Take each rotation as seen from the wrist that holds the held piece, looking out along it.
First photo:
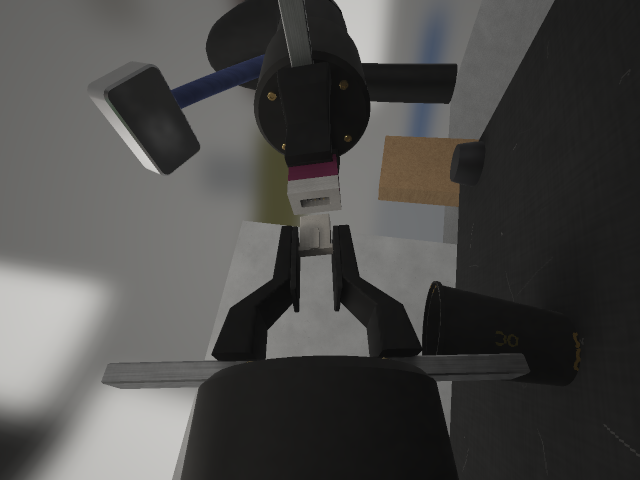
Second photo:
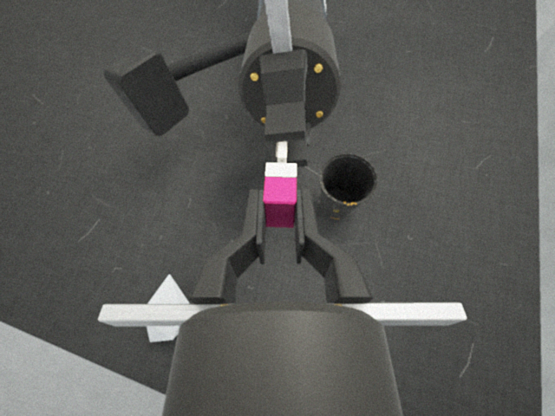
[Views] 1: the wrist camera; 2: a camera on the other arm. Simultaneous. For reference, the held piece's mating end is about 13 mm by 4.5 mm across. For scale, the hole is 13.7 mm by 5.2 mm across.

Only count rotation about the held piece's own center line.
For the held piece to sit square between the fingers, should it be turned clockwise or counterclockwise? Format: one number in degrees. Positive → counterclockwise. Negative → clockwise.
-8
